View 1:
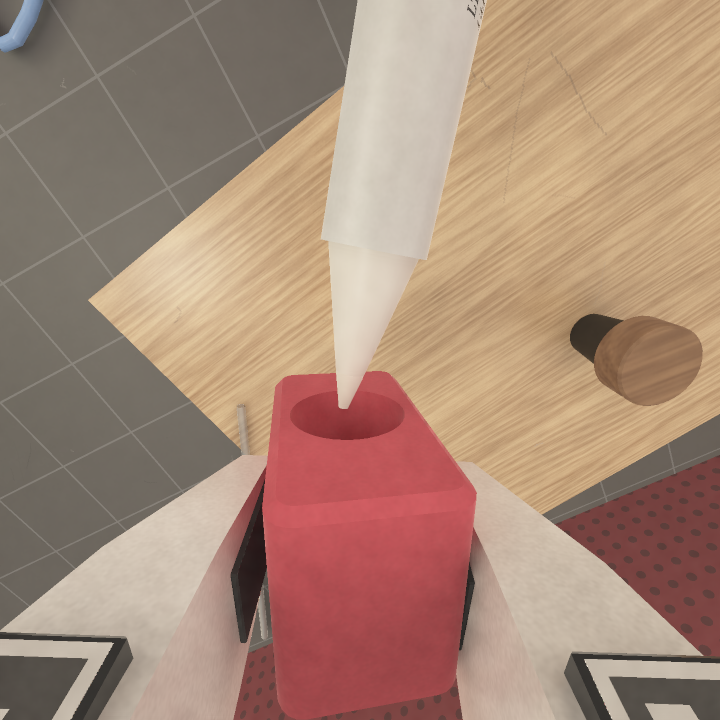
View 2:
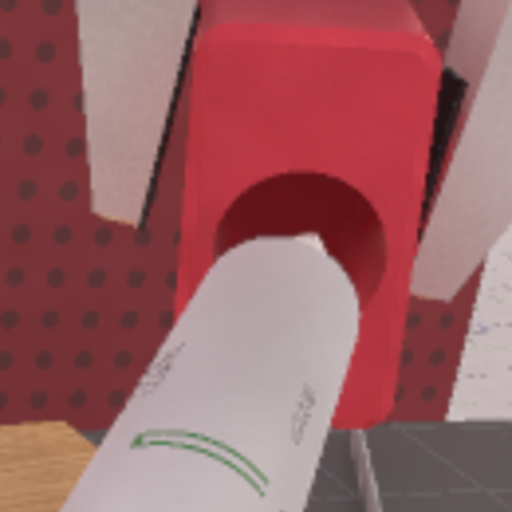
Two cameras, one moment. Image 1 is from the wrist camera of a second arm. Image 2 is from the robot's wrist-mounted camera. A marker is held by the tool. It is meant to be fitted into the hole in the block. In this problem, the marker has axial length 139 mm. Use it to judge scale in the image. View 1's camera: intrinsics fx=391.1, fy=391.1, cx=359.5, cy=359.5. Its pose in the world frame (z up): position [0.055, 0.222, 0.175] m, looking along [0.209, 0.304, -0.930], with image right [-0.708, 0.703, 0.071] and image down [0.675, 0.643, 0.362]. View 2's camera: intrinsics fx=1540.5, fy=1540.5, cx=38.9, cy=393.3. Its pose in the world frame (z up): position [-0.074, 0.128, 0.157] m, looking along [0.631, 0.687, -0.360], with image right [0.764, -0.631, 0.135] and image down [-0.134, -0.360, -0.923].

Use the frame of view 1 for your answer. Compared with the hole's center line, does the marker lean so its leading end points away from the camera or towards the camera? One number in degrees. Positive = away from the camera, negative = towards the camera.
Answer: -0.8
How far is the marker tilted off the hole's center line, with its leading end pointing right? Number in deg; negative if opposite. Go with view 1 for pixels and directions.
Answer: -10.3
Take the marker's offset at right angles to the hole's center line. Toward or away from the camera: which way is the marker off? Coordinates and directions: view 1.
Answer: Toward the camera
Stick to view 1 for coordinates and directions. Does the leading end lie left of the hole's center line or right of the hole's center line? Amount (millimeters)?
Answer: left, 0.8 mm
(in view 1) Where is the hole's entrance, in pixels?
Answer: [347, 411]
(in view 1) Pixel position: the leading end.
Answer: [343, 407]
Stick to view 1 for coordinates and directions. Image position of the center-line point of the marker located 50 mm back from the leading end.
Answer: [400, 110]
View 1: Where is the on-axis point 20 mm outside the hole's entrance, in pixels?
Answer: [347, 311]
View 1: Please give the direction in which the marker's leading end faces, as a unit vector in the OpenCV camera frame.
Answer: [-0.19, 0.94, 0.28]
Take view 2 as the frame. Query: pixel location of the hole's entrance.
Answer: [299, 255]
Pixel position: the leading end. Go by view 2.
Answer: [311, 239]
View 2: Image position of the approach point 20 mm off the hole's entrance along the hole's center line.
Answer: [305, 310]
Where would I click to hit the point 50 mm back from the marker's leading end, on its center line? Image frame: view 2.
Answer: [245, 385]
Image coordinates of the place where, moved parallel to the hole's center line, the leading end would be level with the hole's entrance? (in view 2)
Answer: [310, 233]
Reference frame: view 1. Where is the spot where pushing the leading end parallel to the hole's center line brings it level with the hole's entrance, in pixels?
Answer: [343, 418]
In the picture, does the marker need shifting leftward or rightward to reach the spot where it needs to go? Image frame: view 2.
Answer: It needs shifting leftward.
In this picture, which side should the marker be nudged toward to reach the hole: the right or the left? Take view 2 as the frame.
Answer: It should be nudged toward the left.
